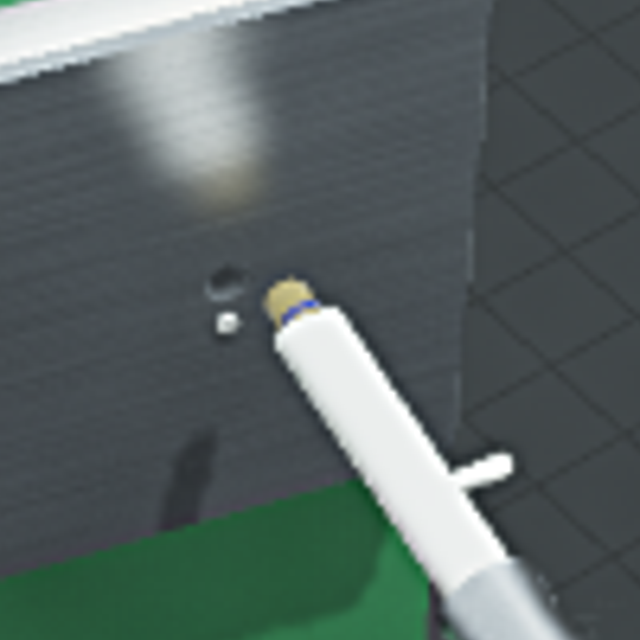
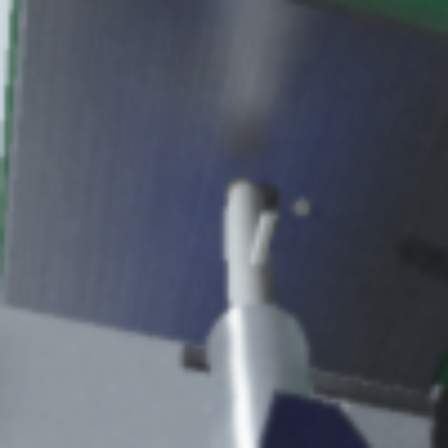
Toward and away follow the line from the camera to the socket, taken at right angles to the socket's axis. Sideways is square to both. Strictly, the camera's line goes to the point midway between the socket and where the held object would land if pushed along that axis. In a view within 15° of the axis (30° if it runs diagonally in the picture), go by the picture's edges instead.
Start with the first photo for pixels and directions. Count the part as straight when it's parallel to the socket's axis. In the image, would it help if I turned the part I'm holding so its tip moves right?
Yes
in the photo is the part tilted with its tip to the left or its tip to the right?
left
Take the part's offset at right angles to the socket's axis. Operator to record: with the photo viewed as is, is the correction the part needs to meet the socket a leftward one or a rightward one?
Leftward
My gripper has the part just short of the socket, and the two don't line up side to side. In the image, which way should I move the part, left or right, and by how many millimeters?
Left, 4 mm
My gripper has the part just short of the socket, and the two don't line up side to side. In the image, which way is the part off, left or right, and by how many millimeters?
Right, 4 mm
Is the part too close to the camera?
Yes.
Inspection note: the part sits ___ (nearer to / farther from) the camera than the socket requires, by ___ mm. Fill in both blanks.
Nearer to, 2 mm
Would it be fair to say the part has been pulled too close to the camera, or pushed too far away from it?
pulled
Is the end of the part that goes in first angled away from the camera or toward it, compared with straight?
toward
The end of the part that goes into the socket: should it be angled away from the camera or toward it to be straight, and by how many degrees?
Away from the camera, 4°
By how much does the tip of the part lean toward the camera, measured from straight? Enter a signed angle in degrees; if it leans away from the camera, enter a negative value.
4°
